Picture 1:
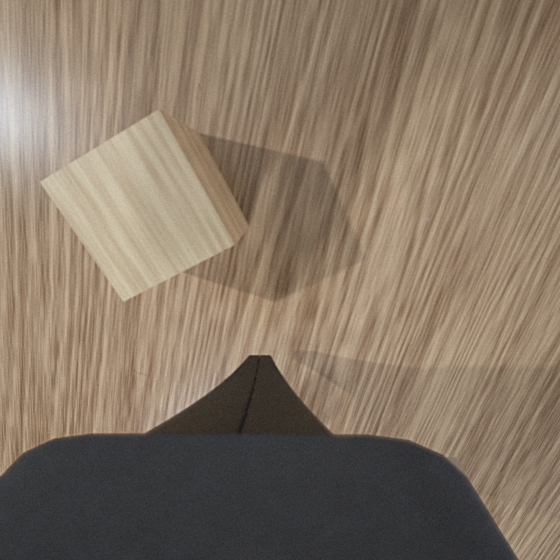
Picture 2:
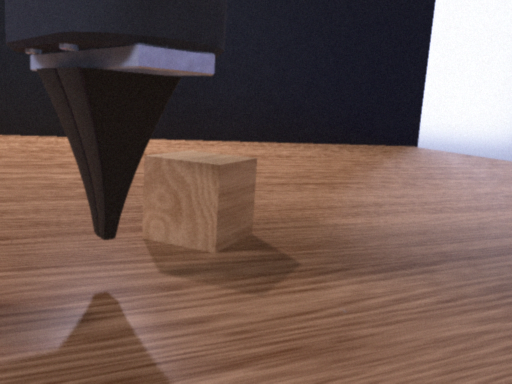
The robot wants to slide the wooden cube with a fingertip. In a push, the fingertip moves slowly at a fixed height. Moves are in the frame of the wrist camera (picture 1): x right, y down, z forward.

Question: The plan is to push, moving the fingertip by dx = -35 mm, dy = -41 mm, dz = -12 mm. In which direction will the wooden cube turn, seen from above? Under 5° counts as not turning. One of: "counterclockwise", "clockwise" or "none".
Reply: clockwise
